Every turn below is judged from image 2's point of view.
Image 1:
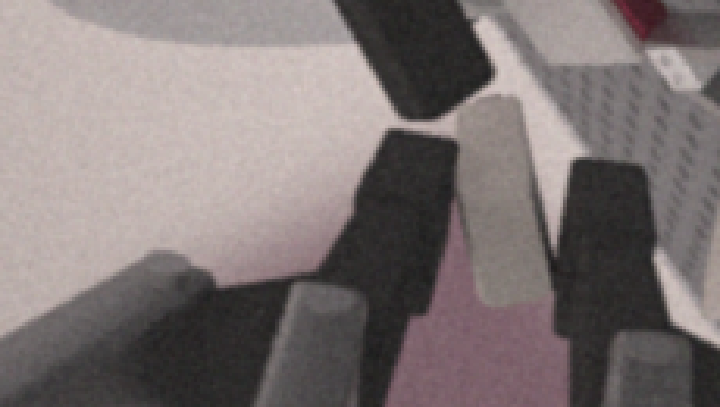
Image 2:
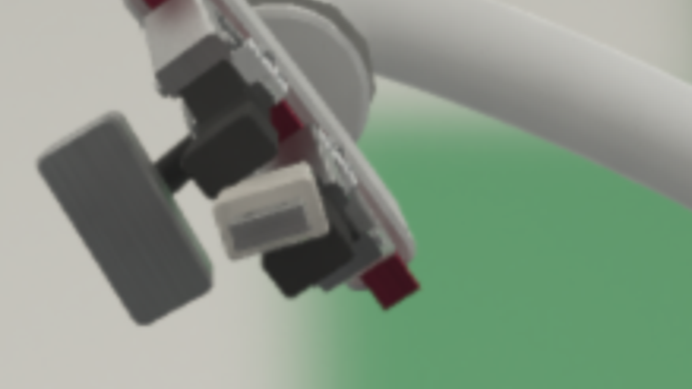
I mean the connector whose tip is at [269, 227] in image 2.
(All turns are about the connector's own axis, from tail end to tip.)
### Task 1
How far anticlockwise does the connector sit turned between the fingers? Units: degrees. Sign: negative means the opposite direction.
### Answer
-19
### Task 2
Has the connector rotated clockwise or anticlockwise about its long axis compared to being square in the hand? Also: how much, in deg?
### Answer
19 deg clockwise
